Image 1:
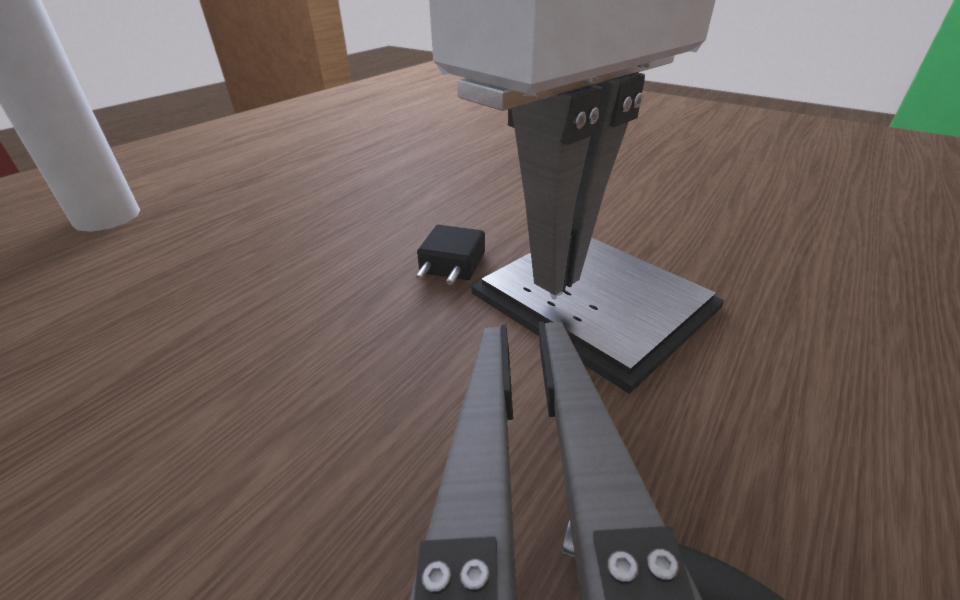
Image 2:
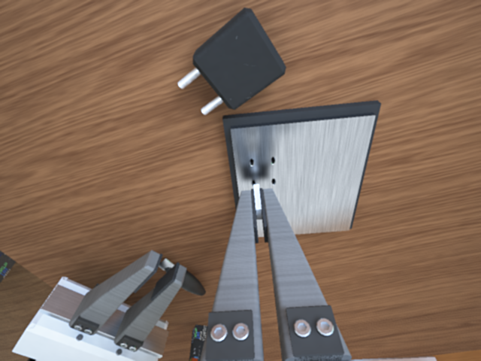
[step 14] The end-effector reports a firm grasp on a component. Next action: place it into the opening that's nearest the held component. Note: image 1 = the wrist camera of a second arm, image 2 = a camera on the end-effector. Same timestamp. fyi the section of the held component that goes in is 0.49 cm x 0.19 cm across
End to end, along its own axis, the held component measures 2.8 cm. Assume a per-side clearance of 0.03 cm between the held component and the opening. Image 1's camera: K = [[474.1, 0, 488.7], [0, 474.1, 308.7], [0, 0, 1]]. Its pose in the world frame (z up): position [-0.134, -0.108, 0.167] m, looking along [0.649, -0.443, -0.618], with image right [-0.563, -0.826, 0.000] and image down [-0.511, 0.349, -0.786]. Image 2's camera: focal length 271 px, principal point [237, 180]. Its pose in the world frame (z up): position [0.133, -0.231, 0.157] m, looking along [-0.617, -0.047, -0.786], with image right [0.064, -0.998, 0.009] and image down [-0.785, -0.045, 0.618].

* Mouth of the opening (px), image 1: [551, 303]
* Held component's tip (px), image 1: [553, 298]
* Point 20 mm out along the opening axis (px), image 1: [554, 272]
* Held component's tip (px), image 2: [256, 185]
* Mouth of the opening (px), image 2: [253, 183]
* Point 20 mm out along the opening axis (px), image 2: [255, 203]
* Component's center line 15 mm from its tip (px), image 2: [257, 199]
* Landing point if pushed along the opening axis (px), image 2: [255, 183]
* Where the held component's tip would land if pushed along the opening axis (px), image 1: [552, 302]
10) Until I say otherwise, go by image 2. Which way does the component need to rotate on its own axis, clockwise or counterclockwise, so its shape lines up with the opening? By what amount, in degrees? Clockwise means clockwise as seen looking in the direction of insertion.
Hard to tell from this view: somewhere between 4 degrees clockwise and 30 degrees counterclockwise. I'd look again from closer, or from another side.
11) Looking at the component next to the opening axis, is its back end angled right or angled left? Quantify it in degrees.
0 degrees
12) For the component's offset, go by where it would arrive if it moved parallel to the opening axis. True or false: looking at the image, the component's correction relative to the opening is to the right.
False
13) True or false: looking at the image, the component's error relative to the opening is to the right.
True
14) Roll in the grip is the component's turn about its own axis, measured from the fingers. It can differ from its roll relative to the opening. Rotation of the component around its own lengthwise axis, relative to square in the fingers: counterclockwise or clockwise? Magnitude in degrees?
Hard to tell from this view: somewhere between 22 degrees clockwise and 12 degrees counterclockwise. A closer look or another angle would help.
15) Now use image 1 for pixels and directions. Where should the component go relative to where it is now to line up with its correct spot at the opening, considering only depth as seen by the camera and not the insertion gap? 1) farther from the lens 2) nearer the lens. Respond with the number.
2
